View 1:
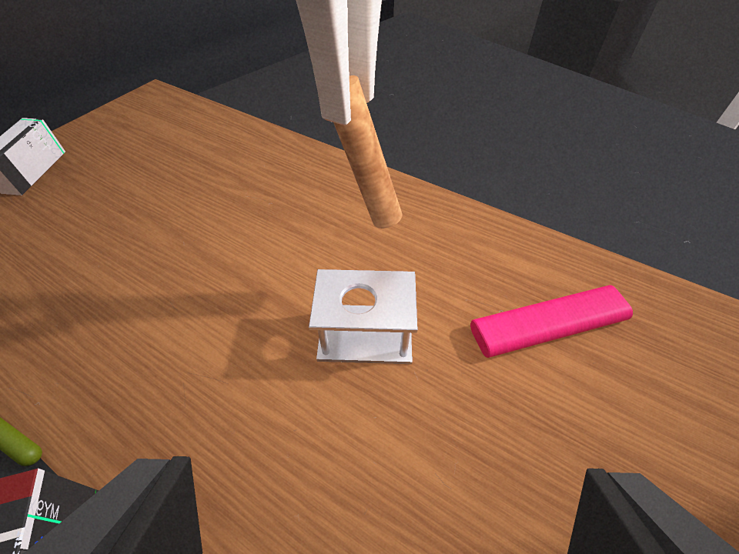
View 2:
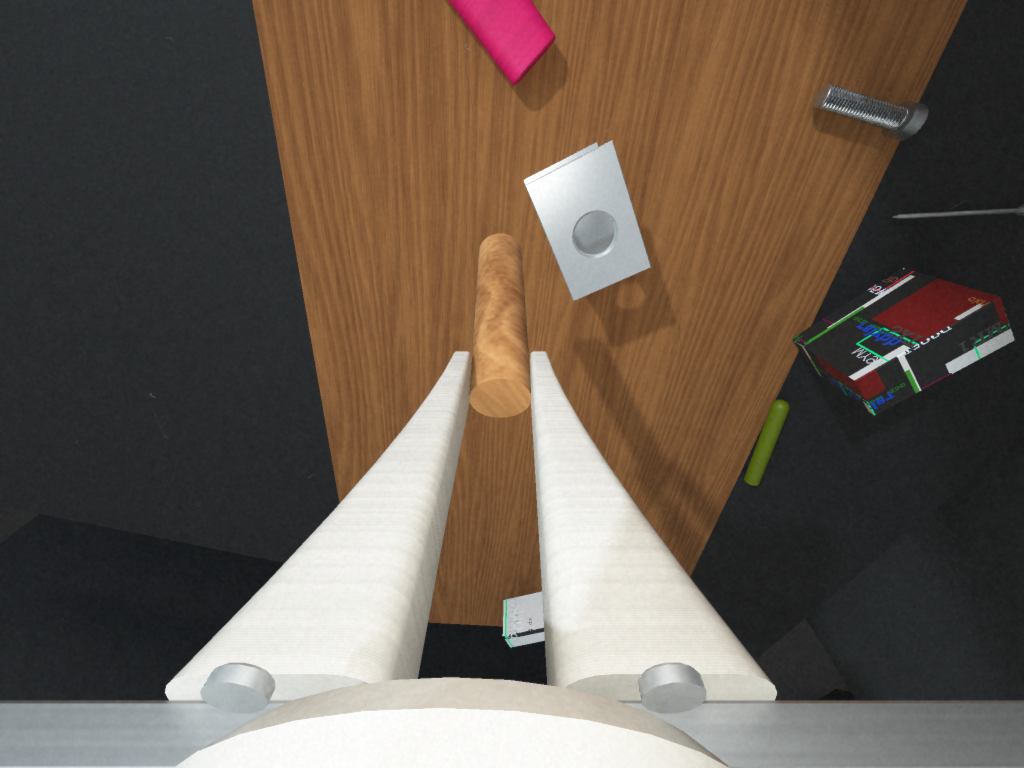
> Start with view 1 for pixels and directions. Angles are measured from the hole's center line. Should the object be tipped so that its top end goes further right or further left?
right
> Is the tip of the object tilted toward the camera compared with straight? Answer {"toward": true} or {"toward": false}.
{"toward": true}
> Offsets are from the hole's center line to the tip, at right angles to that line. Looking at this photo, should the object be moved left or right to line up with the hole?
It should be moved left.
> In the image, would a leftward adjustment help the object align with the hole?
Yes
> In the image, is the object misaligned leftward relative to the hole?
No
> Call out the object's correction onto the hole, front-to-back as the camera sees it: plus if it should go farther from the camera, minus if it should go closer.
-41 mm
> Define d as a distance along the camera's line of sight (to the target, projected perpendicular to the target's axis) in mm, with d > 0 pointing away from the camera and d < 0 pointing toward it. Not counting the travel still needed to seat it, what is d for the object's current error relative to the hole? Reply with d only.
41
